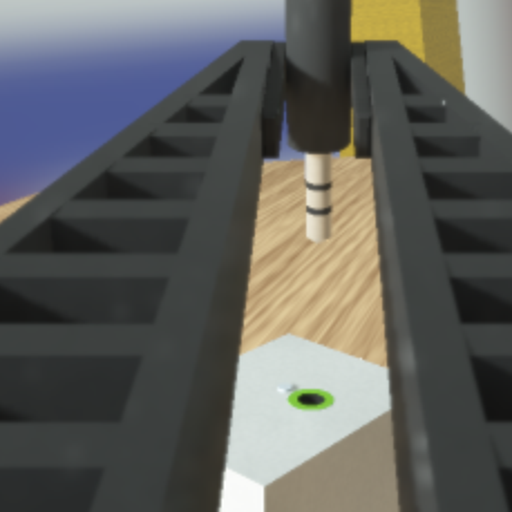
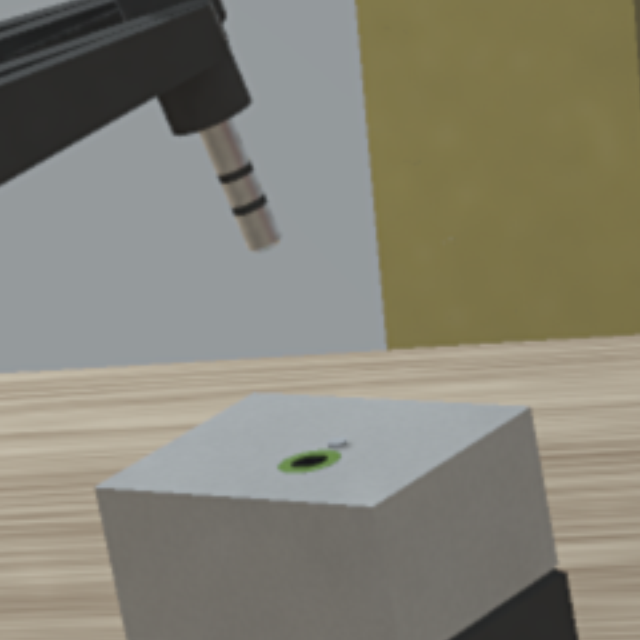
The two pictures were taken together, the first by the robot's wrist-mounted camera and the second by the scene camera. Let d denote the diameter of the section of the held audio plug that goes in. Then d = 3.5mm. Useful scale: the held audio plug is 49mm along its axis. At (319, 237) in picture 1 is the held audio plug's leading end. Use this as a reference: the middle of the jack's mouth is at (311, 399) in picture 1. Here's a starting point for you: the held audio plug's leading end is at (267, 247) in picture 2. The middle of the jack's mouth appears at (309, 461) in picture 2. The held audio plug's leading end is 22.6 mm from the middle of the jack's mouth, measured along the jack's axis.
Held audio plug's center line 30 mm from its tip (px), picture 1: (318, 23)
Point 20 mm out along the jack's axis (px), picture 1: (313, 256)
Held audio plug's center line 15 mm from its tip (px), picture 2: (208, 107)
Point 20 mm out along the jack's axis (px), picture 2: (272, 270)
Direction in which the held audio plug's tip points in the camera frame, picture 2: [0.41, 0.86, 0.29]
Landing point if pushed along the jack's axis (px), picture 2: (309, 464)
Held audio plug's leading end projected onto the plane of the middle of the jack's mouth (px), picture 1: (316, 399)
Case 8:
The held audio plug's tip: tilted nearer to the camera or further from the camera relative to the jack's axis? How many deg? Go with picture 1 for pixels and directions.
Further, 12 degrees
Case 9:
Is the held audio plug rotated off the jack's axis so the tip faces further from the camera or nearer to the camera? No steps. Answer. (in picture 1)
Further
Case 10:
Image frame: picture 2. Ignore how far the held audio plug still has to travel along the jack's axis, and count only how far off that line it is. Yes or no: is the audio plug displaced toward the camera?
Yes
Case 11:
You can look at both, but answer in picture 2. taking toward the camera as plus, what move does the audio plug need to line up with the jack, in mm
-1 mm
